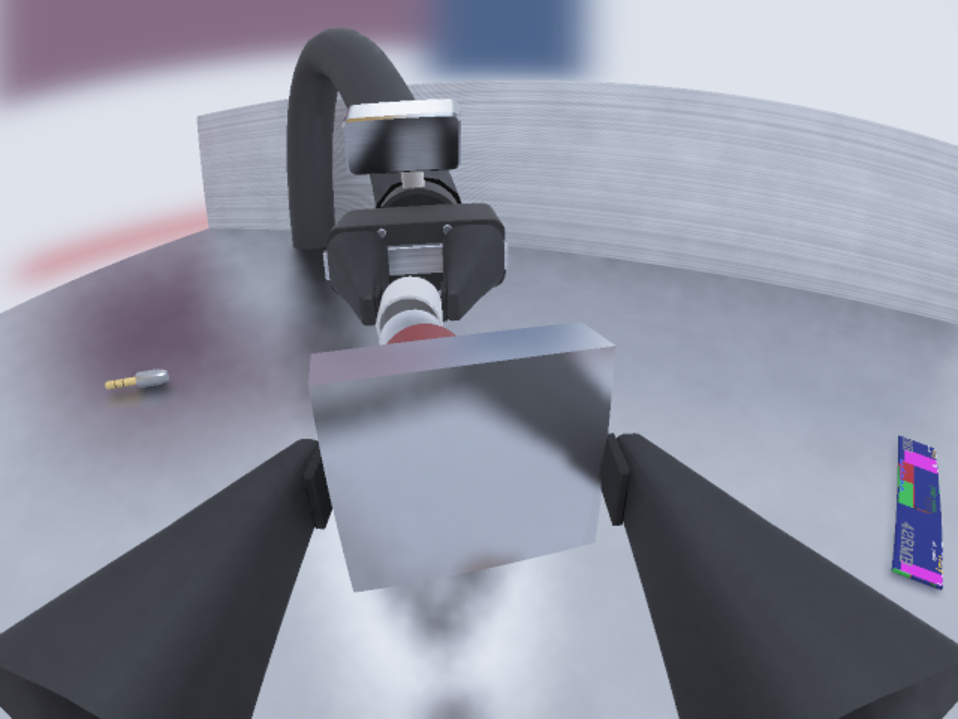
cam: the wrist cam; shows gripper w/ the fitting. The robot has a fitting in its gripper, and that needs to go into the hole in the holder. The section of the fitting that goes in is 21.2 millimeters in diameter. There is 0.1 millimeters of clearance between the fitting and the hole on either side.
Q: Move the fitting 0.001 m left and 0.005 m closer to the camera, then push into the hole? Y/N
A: No. That move goes the wrong way. Tilt the fitting's rear end 10 deg left and 5 deg farther from the camera, pivoting on its tip. Shift the fitting 0.001 m left and 0.005 m farther from the camera. Then guide it straight in.
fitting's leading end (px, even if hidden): (412,341)
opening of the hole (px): (409,326)
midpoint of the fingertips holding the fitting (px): (467,463)
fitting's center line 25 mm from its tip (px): (426,372)
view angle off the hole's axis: 23 deg
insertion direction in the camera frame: [-0.10, -0.45, 0.89]
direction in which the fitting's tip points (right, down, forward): [-0.28, -0.37, 0.89]
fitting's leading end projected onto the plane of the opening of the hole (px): (414,313)
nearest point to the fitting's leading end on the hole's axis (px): (406,356)
